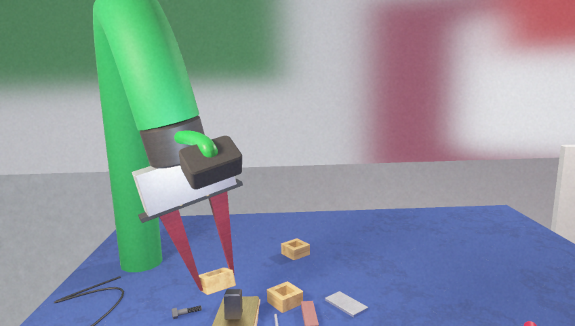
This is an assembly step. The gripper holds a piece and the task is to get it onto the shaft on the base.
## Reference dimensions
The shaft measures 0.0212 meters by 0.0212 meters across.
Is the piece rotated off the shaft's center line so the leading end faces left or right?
Right

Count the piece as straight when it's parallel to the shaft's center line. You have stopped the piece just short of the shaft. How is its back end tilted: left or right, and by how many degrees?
Left, 10°

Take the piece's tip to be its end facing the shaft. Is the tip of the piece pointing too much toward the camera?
Yes

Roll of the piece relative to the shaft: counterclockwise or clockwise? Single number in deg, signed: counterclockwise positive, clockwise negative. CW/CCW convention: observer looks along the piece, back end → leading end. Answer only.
28

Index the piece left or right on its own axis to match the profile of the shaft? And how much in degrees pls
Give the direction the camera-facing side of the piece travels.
28 deg left

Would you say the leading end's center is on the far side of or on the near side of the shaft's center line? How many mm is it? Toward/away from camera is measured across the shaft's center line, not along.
Hard to tell from this view: probably between 13.0 mm to the near side and 2.0 mm to the far side. I'd look again from closer, or from another side.

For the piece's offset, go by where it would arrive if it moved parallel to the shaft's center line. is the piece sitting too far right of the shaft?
no

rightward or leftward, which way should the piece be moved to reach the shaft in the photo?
rightward

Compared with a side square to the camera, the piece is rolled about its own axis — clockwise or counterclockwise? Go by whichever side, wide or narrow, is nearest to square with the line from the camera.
Counterclockwise
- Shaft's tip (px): x=232, y=291
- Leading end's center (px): x=217, y=287
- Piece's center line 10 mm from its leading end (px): x=216, y=280
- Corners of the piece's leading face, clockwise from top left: x=199, y=290, x=227, y=281, x=236, y=285, x=207, y=295
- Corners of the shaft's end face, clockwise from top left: x=227, y=289, x=240, y=288, x=238, y=293, x=225, y=294
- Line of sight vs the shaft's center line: 68 deg
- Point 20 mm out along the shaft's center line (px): x=232, y=276
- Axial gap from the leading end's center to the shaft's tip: 7.3 mm
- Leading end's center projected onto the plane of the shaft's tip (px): x=217, y=293
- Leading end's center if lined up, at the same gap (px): x=232, y=286
